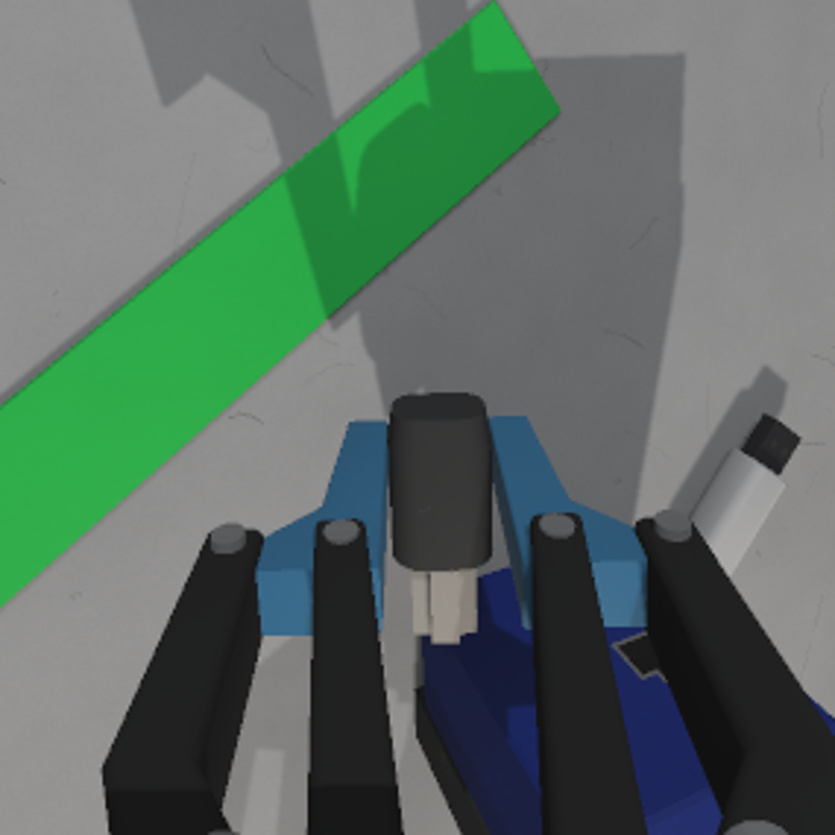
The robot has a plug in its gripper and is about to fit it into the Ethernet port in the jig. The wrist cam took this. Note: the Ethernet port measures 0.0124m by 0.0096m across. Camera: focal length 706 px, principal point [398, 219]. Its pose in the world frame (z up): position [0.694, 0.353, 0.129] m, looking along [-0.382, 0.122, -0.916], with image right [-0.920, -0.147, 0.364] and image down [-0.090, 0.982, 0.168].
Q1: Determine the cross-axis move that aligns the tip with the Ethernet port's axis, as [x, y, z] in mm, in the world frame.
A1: [-37.1, -7.6, 13.6]

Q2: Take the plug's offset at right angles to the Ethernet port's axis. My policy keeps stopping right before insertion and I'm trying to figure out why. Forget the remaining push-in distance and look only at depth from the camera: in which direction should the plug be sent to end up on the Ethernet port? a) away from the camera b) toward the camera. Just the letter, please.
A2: a

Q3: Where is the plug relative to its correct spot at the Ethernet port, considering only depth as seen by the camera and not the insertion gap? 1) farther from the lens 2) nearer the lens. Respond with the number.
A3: 2

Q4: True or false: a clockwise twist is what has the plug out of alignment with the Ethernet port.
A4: True

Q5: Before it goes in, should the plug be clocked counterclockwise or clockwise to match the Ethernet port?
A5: counterclockwise

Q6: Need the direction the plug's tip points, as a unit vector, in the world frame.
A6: [-0.20, 0.98, 0.00]

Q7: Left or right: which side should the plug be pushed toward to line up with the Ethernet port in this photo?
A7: right

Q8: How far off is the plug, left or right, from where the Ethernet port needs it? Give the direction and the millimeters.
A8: 39 mm left

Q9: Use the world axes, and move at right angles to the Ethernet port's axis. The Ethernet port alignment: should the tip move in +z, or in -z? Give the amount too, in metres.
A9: +z, 0.014 m

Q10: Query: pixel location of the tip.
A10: [444, 621]

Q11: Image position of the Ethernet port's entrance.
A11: [655, 649]

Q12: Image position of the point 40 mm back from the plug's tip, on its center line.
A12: [438, 424]

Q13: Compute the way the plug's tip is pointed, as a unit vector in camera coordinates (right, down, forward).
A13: [0.04, 0.98, 0.20]

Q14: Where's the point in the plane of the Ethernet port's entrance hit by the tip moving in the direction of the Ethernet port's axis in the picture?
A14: [445, 661]
